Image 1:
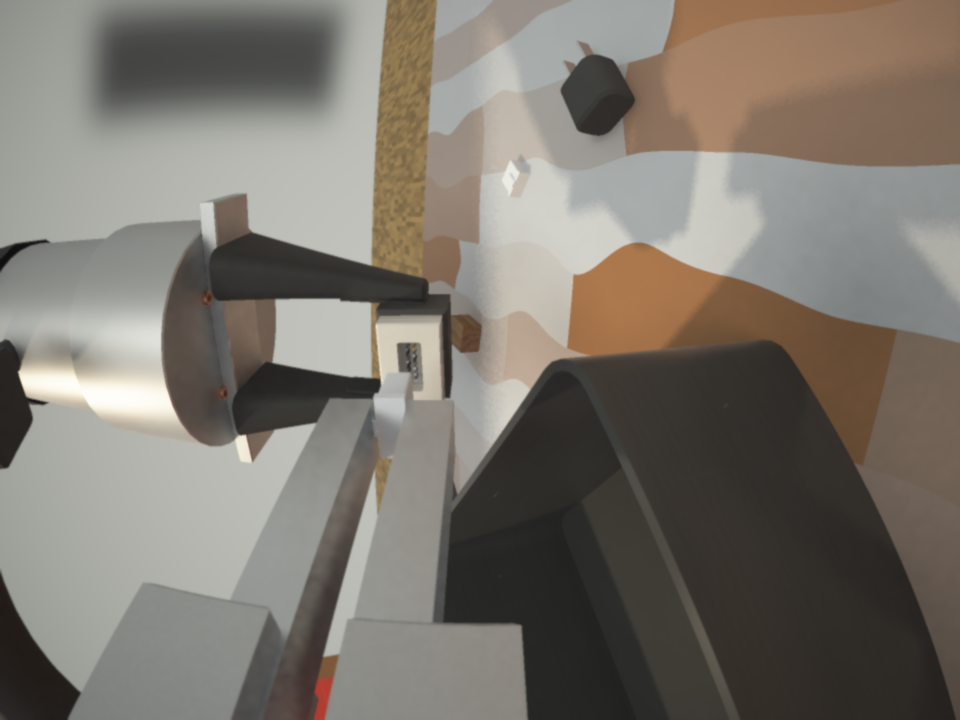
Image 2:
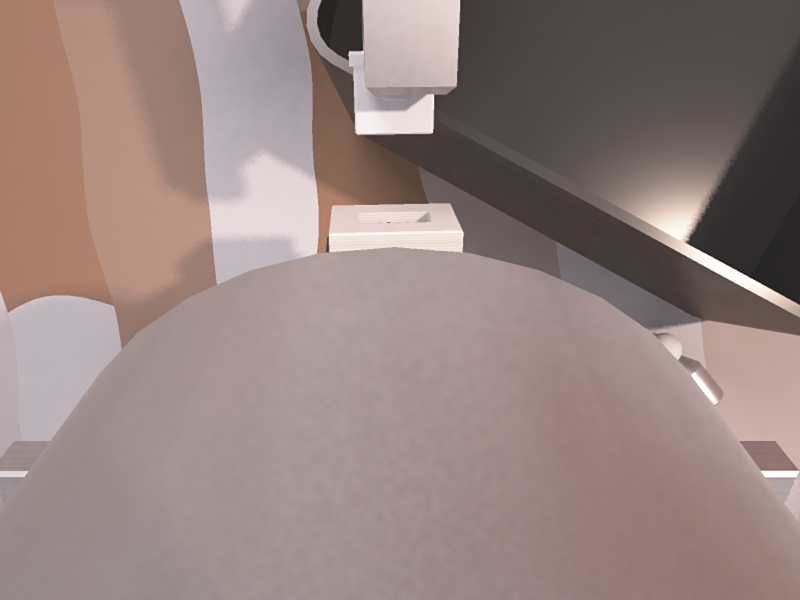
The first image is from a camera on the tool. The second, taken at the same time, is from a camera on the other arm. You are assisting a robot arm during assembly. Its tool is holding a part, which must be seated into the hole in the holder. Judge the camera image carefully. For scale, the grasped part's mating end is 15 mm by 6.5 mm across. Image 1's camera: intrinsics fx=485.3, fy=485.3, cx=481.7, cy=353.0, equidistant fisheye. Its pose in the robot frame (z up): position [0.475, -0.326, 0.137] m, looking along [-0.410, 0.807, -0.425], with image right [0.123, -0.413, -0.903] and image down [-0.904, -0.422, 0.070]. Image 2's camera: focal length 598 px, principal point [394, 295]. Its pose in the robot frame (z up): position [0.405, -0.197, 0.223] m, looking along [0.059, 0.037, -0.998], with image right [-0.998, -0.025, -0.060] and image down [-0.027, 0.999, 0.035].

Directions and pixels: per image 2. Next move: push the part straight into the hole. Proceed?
Yes. It's lined up and straight, so push it straight in.
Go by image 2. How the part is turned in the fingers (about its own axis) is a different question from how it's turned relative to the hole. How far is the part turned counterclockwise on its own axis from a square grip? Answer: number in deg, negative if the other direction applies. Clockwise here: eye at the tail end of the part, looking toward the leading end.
0
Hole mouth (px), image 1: [410, 367]
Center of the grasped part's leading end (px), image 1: [401, 398]
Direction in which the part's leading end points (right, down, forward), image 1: [0.00, -0.41, 0.91]
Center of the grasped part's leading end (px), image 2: [393, 131]
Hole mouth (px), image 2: [393, 217]
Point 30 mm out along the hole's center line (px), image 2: [393, 64]
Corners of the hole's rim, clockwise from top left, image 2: [357, 212], [428, 211], [432, 222], [357, 223]
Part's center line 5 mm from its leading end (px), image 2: [393, 104]
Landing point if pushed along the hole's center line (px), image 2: [393, 217]
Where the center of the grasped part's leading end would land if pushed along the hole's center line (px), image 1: [410, 367]
